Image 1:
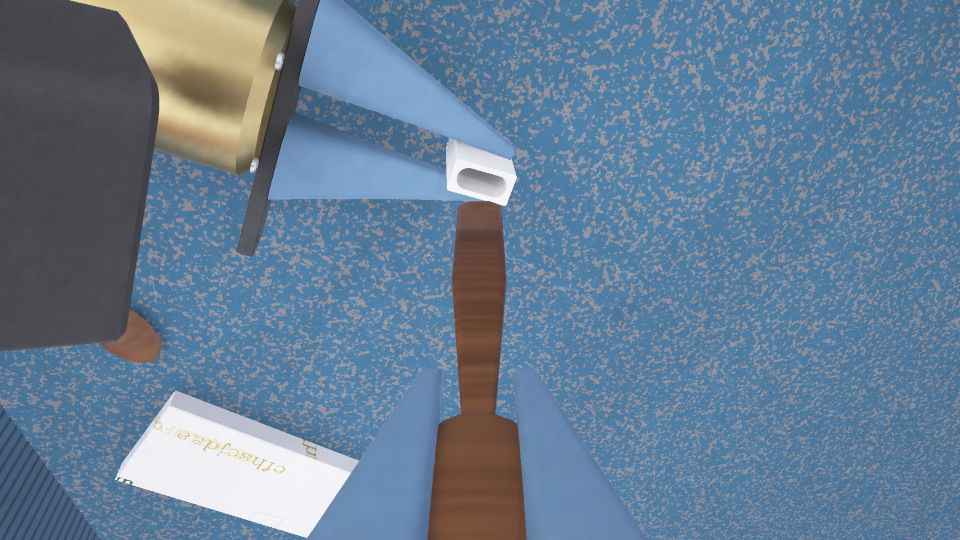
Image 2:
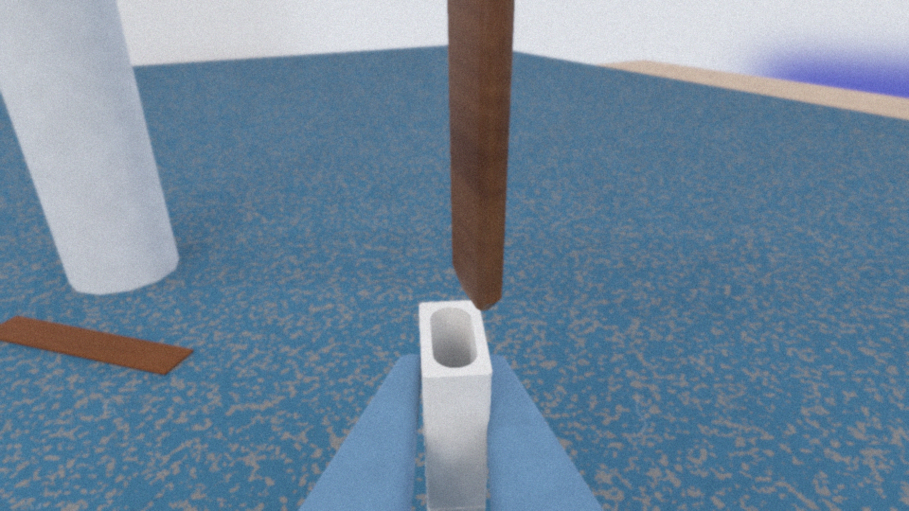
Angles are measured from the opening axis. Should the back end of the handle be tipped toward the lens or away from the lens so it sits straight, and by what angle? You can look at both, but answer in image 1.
Away from the lens, 3°
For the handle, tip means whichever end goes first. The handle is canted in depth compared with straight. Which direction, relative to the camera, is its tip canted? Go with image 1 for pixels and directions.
Away from the camera
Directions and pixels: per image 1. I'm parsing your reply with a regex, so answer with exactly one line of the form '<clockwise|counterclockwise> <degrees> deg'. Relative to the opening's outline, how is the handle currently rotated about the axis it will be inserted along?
counterclockwise 18 deg
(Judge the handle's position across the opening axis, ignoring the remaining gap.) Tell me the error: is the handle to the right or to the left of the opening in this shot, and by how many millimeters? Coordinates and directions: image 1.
To the left, 1.7 millimeters
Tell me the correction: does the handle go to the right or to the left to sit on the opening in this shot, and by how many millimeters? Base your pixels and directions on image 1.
To the right, 1.7 millimeters
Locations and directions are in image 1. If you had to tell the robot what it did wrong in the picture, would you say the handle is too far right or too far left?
I'd say it's too far left.
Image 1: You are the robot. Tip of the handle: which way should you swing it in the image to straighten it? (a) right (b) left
b
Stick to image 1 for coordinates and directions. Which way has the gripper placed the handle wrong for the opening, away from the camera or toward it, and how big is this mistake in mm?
Away from the camera, 3.8 mm.
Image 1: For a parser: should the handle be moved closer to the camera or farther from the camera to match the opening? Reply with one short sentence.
It should be moved closer to the camera.
